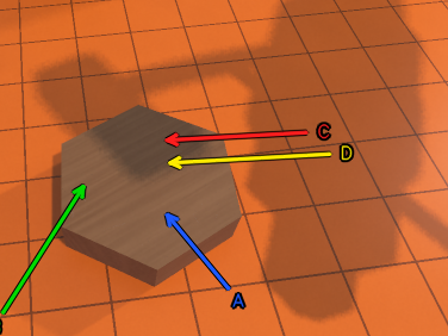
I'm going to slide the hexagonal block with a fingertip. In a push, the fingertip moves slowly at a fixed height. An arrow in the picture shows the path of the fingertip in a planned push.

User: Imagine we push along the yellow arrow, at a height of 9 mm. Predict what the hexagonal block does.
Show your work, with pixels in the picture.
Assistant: The push goes from (329, 154) to (170, 162).
In the picture, it goes mostly left.
The center of mass is at (145, 189).
The push's line passes above the center of mass.
Pushing left, above the center of mass, turns it counterclockwise.
Answer: It slides, and turns counterclockwise by about 25° (seen from above).
